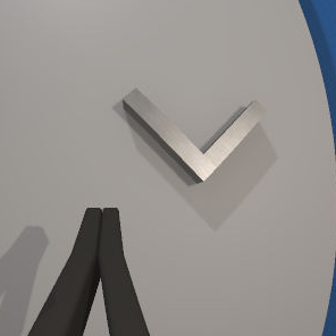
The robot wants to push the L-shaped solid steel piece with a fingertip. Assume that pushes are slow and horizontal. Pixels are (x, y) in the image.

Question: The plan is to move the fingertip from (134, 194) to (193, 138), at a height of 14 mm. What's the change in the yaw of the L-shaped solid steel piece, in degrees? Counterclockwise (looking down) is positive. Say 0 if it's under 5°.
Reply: 0
